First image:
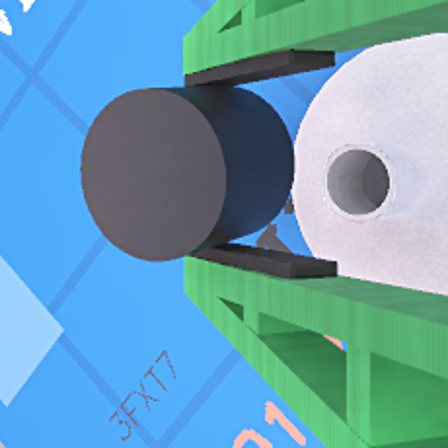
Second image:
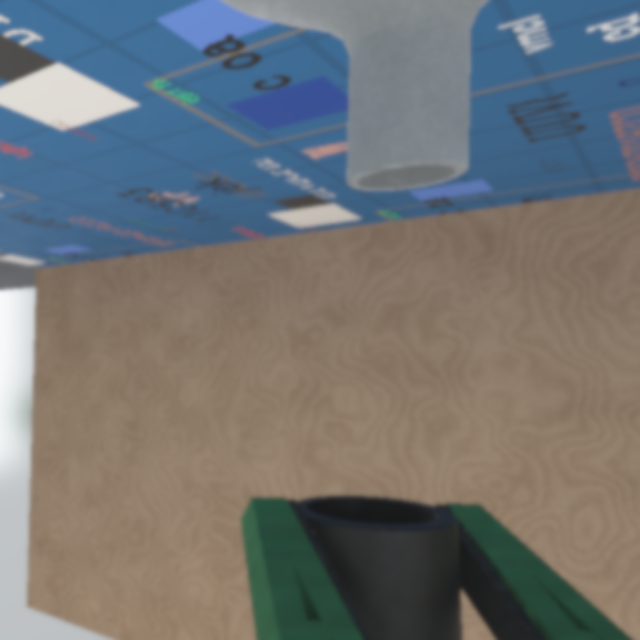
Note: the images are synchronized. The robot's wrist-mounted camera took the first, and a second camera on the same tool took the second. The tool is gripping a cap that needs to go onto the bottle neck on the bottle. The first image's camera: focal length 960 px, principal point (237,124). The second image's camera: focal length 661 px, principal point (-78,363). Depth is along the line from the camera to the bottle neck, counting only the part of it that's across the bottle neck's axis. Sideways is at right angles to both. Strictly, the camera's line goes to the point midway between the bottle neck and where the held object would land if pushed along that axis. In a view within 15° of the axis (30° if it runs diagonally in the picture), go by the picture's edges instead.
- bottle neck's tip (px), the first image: (357,182)
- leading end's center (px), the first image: (227,161)
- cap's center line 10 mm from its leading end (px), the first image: (182,169)
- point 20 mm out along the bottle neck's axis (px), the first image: (309,185)
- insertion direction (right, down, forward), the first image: [0.45, 0.03, 0.89]
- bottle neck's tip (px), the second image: (404,177)
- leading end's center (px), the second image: (369,510)
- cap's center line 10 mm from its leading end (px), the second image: (372,585)
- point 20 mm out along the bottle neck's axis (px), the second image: (401,330)
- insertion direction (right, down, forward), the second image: [0.03, -1.00, 0.01]
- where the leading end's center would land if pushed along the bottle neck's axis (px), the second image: (375,178)
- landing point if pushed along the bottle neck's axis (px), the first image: (353,161)
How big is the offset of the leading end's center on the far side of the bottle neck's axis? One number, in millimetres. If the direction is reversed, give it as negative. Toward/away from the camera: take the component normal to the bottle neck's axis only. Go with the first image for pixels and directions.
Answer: 1
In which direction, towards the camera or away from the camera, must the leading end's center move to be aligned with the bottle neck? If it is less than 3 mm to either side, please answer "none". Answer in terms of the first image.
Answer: none
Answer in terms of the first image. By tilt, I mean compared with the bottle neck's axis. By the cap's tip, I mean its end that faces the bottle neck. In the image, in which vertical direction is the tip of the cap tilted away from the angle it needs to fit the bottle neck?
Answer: Up
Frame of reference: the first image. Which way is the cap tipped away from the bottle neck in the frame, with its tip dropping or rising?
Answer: rising
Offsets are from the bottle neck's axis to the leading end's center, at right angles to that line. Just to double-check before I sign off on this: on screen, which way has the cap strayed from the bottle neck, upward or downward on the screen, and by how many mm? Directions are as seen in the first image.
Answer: Upward, 3 mm
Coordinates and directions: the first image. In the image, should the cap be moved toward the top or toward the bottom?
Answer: Bottom
